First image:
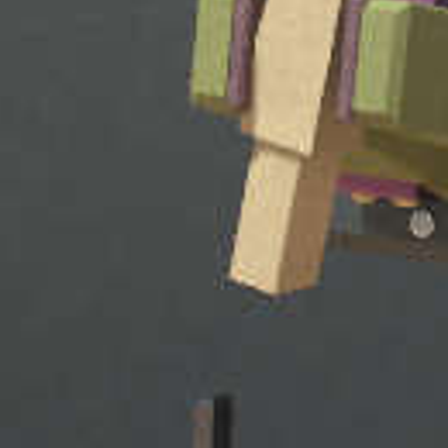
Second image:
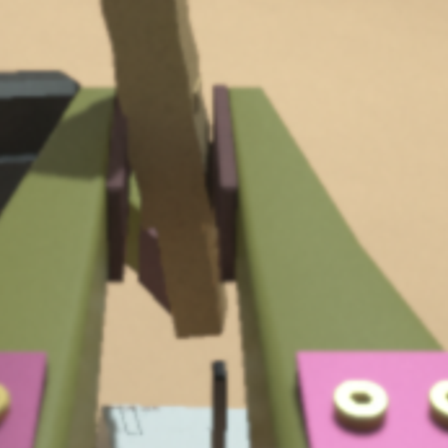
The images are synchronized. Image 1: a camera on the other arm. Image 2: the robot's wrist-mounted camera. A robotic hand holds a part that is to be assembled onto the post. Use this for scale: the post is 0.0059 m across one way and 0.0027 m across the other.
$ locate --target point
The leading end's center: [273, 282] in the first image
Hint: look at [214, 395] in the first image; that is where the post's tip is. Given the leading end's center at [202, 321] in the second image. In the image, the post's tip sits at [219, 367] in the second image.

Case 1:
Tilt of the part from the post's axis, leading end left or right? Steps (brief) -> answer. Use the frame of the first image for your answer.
Leading end at [273, 282]
30 mm back along its center line: [316, 60]
If it were straight, that would be at [284, 53]
The difference has a component of 31.6 px right
At about 7.77 px/mm, that's 31.6 / 7.77 = 4.1 mm
Its back end leans asin(4.1 / 30) = 8° that way, so its leading end points left
=> left
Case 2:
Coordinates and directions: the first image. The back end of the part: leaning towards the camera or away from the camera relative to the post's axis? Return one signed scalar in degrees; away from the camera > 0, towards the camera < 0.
-6
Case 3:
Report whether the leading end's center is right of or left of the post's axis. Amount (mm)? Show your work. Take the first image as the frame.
Leading end at [273, 282], post at [214, 395]
Gap along the axis ≈ 14.2 mm
Pushed straight on, it lands at [267, 385]
Its miss has a component of 52.8 px right
Scale that way ≈ 7.42 px/mm
Offset = 52.8 / 7.42 = 7.1 mm
=> 7.1 mm right
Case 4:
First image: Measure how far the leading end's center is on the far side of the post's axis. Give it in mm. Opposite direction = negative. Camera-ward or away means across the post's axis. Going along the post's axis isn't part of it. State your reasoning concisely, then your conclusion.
The first image: leading end at [273, 282], post at [214, 395]
The second image: leading end at [202, 321], post at [219, 367]
Let g be the gap along the axis, d the offset away from the first image's camera, and s the offset to the right in the first image
s ≈ 7.1 mm
In the first image it looks 15.6 mm out along the axis: 0.97 g + 0.24 d = 15.6
In the second image it looks 7.0 mm out along the axis: 0.86 g - 0.46 d - 0.24 s = 7.0
Solving: g = 14.2 mm, d = 7.6 mm
=> +7.6
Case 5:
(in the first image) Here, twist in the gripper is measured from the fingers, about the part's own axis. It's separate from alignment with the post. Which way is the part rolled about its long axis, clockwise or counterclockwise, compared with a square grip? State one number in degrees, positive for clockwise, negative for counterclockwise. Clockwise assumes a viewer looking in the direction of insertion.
+8
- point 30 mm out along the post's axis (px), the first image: [224, 166]
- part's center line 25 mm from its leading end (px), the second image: [177, 178]
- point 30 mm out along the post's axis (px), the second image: [221, 207]
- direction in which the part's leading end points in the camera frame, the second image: [0.17, 0.95, 0.26]
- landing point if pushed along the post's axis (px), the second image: [202, 398]
